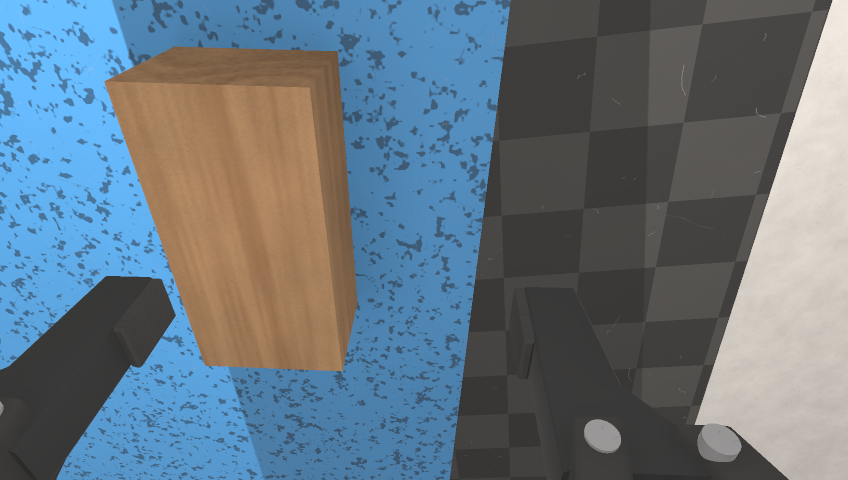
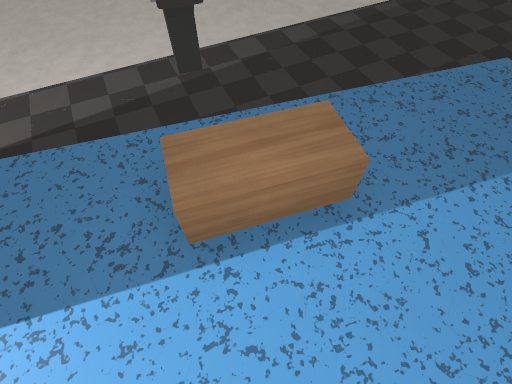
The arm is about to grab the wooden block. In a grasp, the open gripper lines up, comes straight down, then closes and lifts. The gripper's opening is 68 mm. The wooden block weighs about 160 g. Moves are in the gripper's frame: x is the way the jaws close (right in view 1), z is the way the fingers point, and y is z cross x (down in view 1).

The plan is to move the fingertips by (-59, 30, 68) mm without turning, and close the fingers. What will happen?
A finger hits the wooden block on the way in.

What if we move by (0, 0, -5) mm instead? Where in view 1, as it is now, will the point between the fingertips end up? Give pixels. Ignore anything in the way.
(334, 319)

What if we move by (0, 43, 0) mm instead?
(355, 430)

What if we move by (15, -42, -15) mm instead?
(405, 130)
